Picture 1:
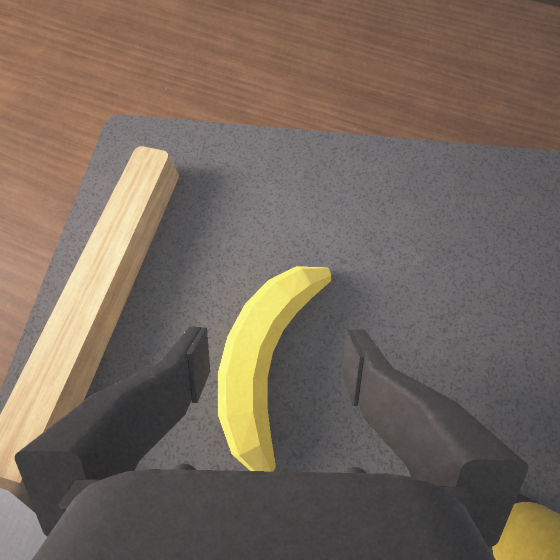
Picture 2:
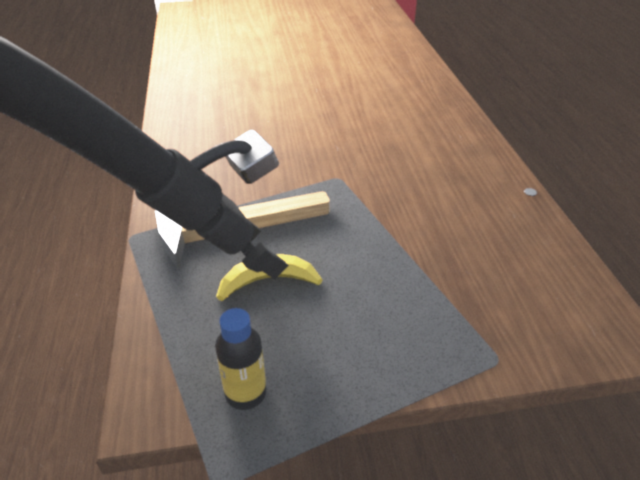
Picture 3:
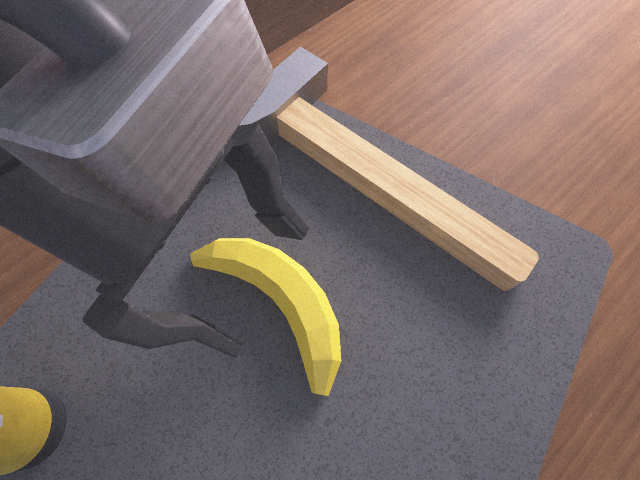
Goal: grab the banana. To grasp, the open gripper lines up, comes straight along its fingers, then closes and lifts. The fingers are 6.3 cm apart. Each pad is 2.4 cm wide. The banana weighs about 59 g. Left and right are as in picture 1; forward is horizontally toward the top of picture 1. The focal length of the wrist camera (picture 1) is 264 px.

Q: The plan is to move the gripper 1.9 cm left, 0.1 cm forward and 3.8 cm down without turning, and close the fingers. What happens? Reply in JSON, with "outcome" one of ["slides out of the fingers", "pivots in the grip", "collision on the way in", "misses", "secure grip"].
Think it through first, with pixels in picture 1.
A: Open fingertips: [192, 350] and [297, 352]
Their height above the table: 1.5 cm
Way in: clear.
The fingers overlap it by 2.1 cm from their tips.
Width at the pads: 3.1 cm
Once gripped, the pads press on it about 15° from head-on.
Weight: about 59 g
Center of mass: [262, 348]
The pads can hold that.
Answer: {"outcome": "secure grip"}

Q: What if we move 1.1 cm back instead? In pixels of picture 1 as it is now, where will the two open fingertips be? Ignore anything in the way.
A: [207, 374] and [345, 377]

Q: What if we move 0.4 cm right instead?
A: [217, 349] and [351, 352]

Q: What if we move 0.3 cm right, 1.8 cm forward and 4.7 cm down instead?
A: [233, 324] and [329, 326]

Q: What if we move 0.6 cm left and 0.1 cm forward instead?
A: [196, 347] and [331, 350]

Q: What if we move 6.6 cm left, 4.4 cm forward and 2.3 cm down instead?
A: [115, 276] and [220, 278]

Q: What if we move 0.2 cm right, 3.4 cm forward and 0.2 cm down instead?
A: [218, 281] and [341, 283]

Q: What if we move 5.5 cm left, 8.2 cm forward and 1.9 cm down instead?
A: [139, 216] and [239, 218]

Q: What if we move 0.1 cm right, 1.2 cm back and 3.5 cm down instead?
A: [223, 374] and [332, 375]
